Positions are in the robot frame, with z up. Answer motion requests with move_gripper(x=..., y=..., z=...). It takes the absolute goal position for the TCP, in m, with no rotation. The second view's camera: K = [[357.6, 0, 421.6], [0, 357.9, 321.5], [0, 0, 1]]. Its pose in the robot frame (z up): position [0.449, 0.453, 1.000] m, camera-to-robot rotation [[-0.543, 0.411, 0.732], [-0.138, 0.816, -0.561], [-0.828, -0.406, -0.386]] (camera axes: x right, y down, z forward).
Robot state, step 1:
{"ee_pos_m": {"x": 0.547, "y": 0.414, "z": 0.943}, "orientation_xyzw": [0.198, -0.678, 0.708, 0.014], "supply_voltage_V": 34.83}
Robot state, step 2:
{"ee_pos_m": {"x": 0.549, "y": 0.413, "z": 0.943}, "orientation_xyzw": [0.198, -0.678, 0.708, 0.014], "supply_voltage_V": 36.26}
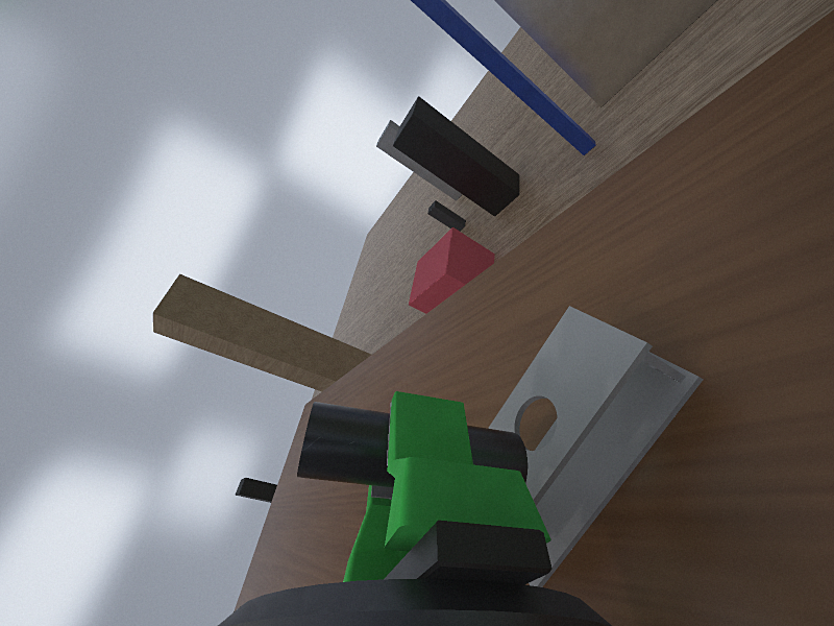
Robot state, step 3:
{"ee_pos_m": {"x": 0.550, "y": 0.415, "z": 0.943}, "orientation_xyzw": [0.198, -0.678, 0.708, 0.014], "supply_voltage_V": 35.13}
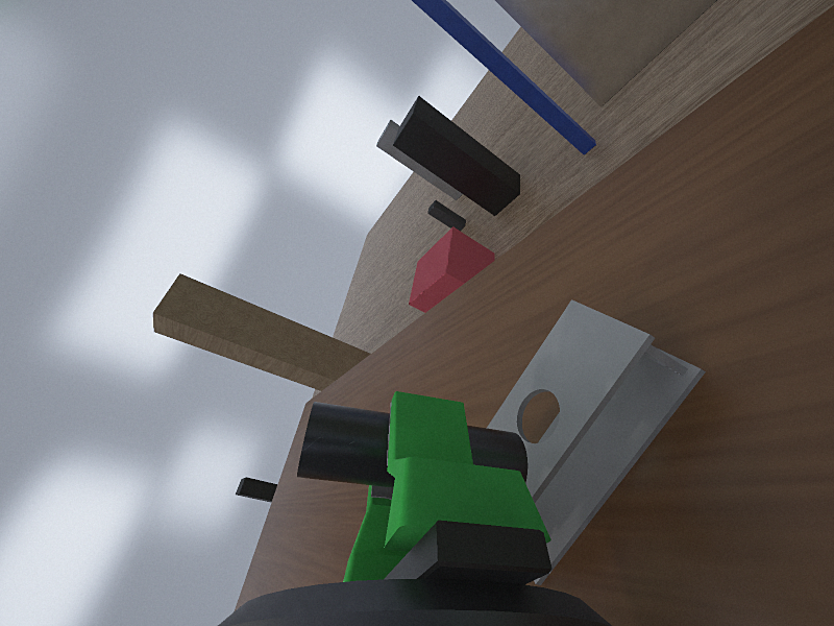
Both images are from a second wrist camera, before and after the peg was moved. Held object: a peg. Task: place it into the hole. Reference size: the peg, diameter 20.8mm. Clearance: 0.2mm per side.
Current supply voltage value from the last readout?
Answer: 35.13 V
